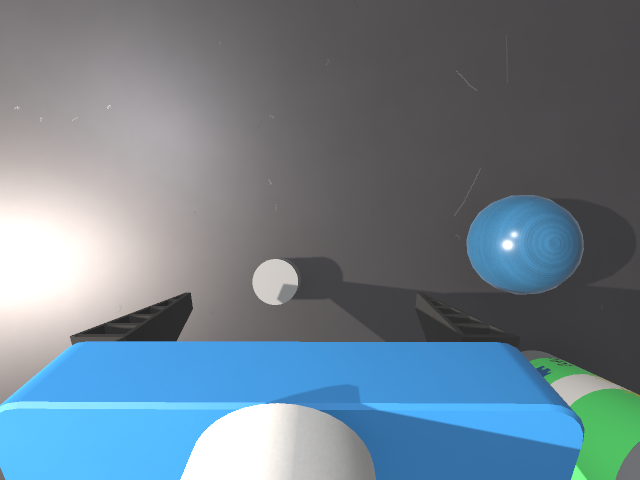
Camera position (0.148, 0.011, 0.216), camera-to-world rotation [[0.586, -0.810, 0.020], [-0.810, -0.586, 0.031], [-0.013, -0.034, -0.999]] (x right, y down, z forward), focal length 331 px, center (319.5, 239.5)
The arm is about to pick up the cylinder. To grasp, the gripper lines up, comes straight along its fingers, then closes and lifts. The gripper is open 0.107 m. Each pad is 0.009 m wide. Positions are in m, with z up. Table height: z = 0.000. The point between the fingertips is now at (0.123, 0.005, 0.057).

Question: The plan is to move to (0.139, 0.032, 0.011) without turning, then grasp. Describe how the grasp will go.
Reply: A finger catches its edge, and pushes it aside.
